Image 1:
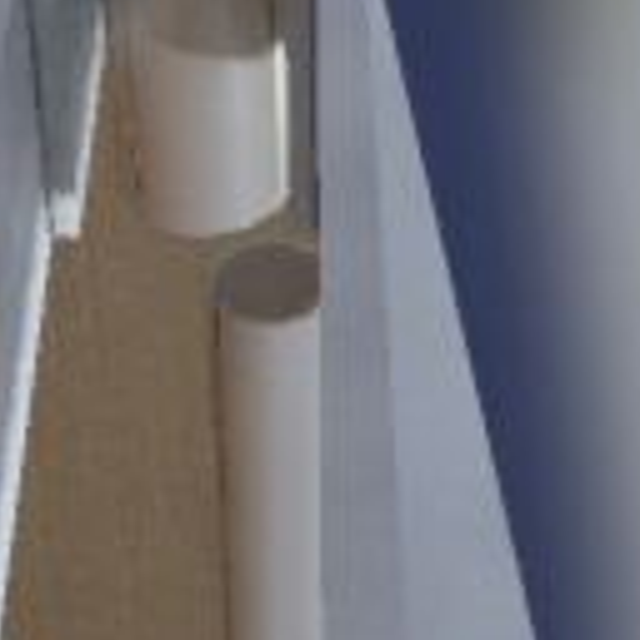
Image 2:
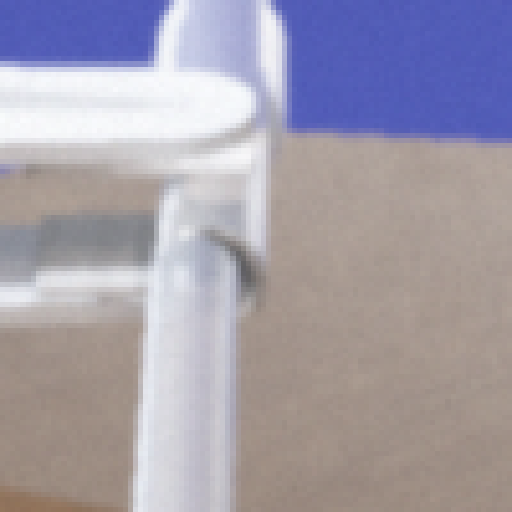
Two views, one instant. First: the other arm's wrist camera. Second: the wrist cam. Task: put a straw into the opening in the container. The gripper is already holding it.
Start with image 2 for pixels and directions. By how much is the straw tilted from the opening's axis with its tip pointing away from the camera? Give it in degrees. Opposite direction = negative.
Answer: 0

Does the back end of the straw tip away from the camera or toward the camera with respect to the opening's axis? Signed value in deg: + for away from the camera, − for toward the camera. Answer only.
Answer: 0

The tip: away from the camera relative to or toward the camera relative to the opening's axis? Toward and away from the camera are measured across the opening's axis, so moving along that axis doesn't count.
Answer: Toward

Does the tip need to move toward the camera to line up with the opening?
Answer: No

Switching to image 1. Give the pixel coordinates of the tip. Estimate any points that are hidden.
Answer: (270,281)

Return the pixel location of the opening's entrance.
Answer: (206,180)

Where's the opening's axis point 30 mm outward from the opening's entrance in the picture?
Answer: (218,460)

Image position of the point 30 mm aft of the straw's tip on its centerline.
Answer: (274,546)

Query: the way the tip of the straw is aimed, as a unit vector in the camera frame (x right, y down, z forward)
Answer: [0.02, -0.85, -0.53]

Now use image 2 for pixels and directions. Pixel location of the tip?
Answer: (194,278)

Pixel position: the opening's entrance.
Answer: (210,283)

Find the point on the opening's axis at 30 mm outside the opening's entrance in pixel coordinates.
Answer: (204,407)

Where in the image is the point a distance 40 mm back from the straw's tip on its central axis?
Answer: (186,458)

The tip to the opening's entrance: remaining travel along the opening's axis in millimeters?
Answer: 8.8 mm

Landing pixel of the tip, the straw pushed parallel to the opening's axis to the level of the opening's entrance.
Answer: (196,244)

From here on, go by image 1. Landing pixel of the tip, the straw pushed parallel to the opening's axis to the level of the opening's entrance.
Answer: (268,193)
